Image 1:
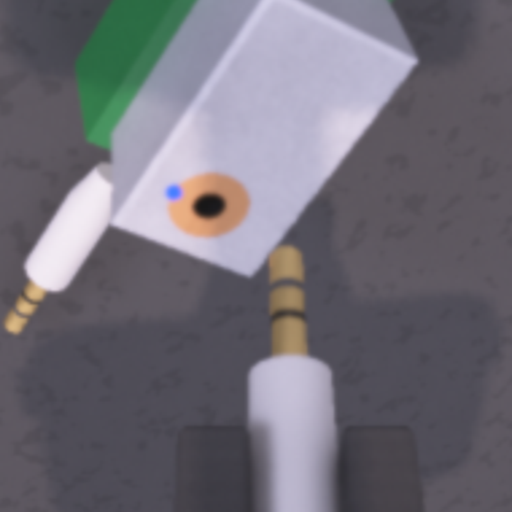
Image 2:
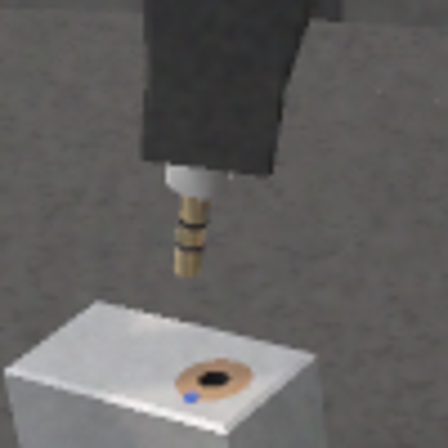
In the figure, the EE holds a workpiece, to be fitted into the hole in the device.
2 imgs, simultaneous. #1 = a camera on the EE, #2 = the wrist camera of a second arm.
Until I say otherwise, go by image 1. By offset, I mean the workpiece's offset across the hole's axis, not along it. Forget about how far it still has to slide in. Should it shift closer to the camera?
No

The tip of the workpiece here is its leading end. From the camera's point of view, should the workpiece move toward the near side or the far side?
Toward the far side.

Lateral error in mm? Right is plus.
7.8 mm

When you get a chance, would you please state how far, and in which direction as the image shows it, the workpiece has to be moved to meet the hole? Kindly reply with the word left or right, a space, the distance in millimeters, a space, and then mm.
left 7.8 mm

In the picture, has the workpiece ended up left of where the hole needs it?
No

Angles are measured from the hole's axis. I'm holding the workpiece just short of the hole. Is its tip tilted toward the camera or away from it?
Toward the camera.

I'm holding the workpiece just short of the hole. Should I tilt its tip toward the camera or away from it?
Away from the camera.

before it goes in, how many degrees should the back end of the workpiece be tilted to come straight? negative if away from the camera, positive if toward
+14°

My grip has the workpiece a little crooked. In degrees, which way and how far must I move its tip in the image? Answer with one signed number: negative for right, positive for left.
8°
